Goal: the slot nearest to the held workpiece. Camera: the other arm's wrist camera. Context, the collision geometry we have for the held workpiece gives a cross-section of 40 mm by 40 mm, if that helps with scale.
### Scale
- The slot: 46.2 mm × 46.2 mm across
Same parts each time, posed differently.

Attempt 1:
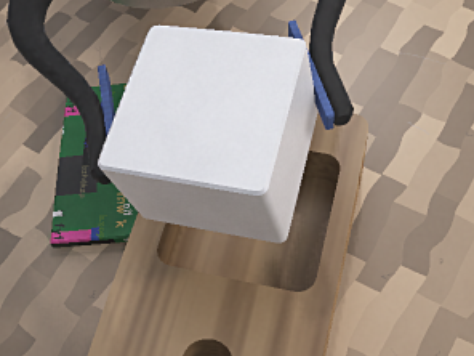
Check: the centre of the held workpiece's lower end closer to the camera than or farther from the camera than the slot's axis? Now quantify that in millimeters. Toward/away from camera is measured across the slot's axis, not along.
2.0 mm farther
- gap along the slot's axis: 22.1 mm

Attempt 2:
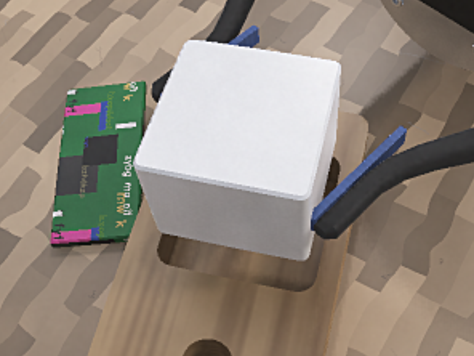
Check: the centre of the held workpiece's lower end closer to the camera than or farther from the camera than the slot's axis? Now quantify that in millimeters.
2.5 mm closer
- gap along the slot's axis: 17.6 mm

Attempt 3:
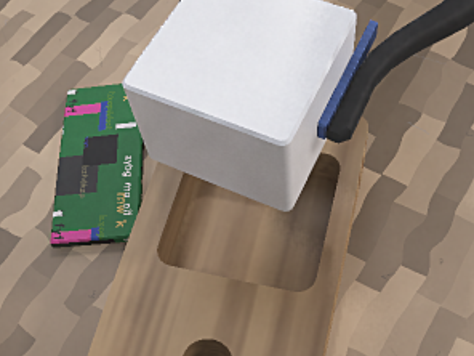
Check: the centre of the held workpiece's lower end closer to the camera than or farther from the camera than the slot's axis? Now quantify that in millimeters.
6.9 mm farther
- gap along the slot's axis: 31.1 mm

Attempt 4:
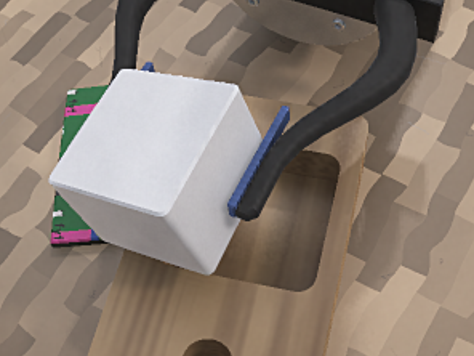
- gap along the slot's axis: 5.5 mm

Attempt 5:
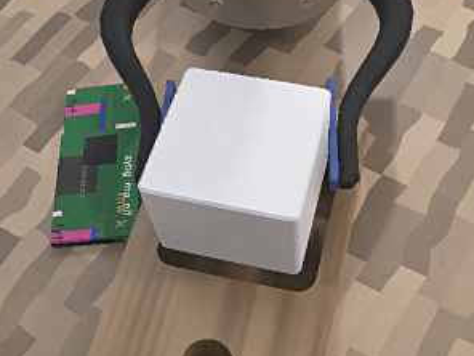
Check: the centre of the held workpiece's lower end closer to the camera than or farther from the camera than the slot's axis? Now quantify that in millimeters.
0.2 mm farther
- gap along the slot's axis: 4.2 mm

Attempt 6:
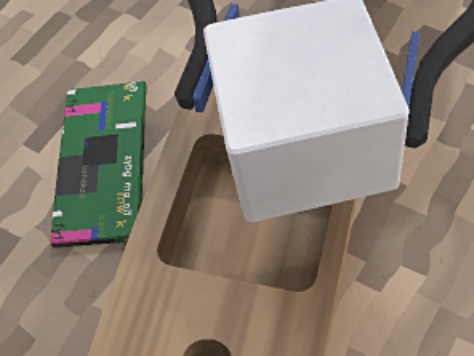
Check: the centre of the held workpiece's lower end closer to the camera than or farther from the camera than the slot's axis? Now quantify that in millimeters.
4.4 mm farther
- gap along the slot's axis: 24.1 mm

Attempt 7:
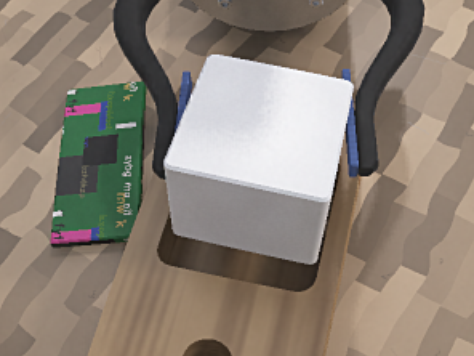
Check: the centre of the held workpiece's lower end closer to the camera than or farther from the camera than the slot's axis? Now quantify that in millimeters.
0.9 mm farther
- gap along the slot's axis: 6.7 mm

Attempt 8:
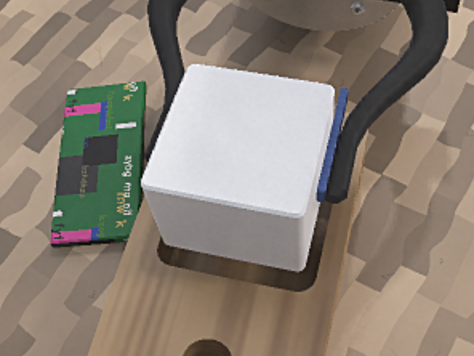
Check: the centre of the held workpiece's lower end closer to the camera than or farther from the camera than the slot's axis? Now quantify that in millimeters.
0.0 mm
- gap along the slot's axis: 5.9 mm
